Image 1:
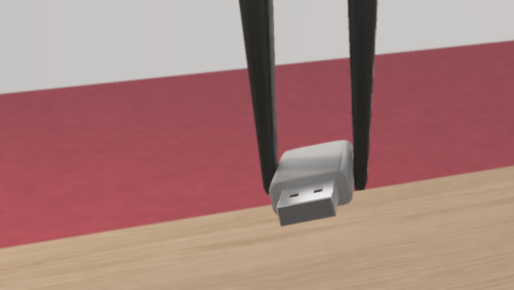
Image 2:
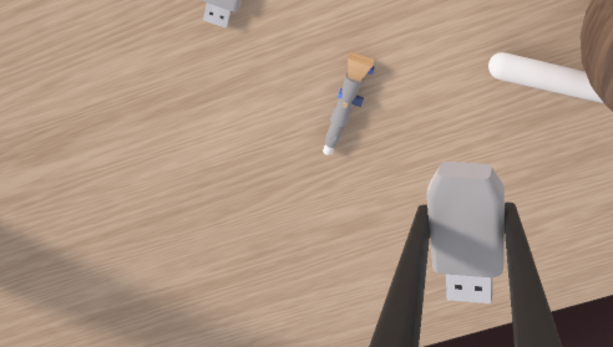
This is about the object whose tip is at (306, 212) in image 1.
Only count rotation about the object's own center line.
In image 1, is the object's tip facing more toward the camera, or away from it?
Toward
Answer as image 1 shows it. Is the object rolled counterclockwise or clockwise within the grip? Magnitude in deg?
Counterclockwise, 9 degrees
